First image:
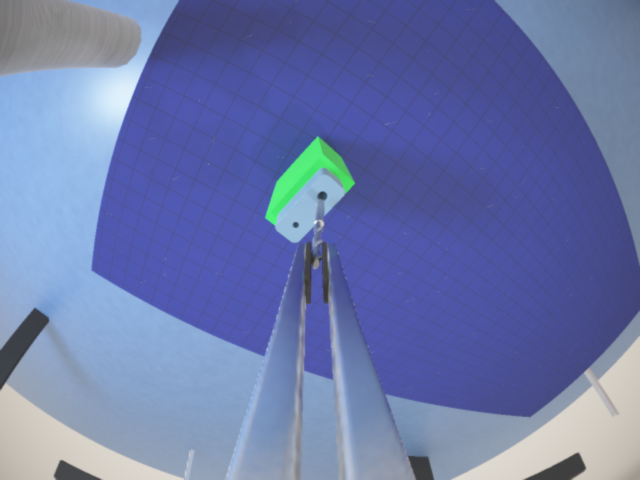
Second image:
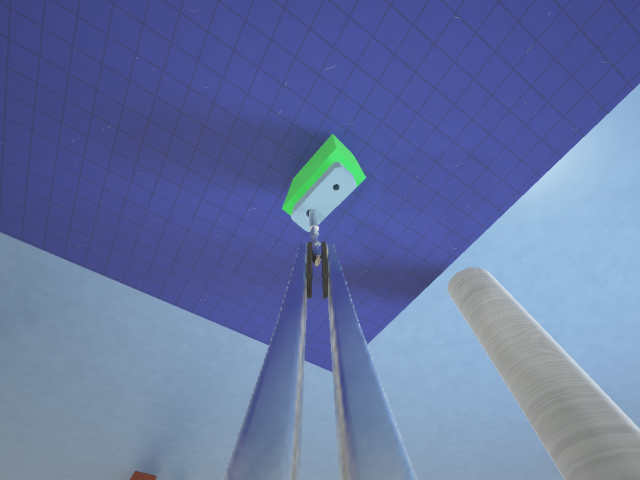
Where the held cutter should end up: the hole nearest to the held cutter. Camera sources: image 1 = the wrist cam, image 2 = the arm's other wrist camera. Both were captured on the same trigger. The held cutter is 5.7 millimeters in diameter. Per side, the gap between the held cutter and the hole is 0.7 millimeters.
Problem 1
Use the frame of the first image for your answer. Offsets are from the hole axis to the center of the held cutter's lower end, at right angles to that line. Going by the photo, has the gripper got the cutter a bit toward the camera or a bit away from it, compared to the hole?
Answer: A bit away from the camera, 3 mm.

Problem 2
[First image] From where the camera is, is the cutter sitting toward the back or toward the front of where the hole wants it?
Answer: back

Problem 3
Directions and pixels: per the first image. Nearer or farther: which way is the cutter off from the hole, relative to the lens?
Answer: Farther

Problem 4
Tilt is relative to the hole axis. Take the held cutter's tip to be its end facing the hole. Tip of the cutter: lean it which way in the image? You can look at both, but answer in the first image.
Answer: Left

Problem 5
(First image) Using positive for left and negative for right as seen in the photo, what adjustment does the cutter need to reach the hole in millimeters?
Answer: -2 mm

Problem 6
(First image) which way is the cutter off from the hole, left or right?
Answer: left

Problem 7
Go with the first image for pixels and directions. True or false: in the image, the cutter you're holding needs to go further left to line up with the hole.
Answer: False
